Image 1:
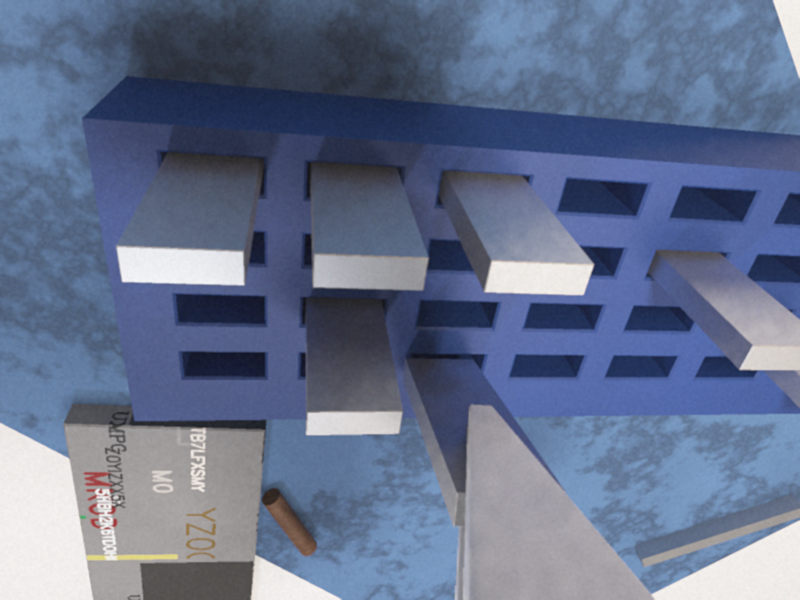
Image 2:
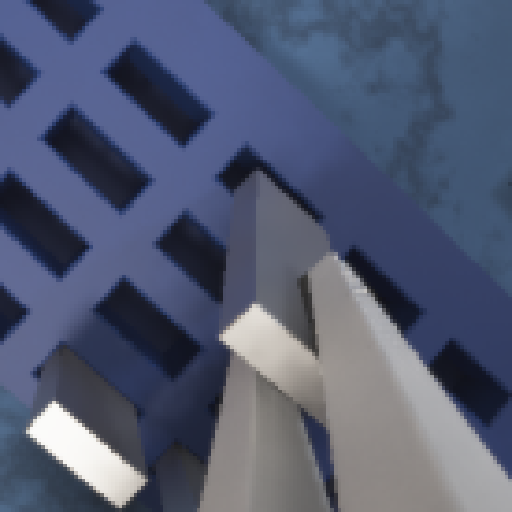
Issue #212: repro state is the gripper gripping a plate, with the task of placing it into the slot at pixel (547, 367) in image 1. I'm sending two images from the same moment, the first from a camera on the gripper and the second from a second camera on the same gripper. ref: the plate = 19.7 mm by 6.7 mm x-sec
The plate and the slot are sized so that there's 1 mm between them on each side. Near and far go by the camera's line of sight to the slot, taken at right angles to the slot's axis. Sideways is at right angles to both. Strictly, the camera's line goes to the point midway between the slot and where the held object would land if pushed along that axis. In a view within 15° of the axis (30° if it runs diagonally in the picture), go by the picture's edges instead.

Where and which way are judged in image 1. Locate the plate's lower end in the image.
(438, 369)
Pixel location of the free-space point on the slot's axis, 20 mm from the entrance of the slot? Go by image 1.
(573, 415)
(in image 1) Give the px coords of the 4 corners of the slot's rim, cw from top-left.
(516, 355), (585, 356), (577, 378), (510, 378)
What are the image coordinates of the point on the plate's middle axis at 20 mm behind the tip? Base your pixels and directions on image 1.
(453, 399)
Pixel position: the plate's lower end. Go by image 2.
(281, 212)
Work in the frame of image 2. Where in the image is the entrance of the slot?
(158, 93)
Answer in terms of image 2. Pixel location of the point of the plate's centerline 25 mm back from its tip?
(284, 255)
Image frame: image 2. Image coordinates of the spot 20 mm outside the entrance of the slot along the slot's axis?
(167, 81)
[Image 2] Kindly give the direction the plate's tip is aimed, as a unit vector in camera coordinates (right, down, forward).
[0.09, -0.17, 0.98]
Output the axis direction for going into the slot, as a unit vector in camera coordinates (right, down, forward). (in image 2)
[-0.11, 0.10, 0.99]
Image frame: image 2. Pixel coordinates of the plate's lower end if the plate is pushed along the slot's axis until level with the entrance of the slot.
(278, 212)
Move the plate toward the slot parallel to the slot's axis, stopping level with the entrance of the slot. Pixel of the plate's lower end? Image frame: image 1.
(436, 364)
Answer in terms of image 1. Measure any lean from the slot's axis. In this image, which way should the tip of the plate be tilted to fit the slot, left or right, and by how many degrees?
Right, 7 degrees
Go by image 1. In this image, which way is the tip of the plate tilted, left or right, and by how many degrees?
Left, 7 degrees
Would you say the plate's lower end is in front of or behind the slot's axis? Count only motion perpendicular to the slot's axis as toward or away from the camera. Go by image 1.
In front
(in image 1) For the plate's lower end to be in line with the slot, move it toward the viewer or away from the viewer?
Away
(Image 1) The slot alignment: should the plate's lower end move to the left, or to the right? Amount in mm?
29.6 mm right
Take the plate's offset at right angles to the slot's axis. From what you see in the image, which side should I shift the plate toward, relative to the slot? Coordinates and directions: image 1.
The right
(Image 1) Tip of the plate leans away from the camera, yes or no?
Yes
